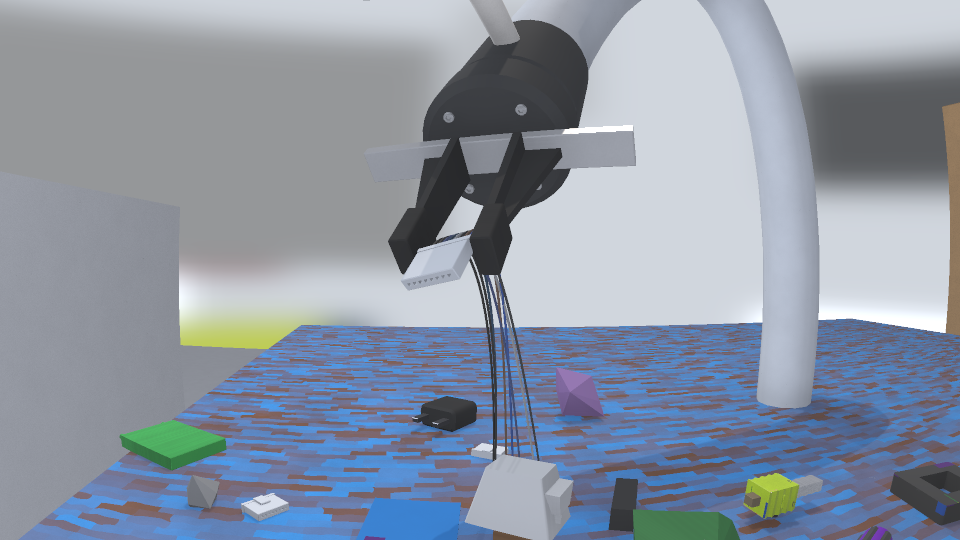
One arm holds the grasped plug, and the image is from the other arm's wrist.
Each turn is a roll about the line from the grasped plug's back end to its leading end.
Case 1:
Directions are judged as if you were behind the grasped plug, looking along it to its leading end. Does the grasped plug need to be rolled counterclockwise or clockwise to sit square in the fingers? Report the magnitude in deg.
Counterclockwise, 16.7 degrees
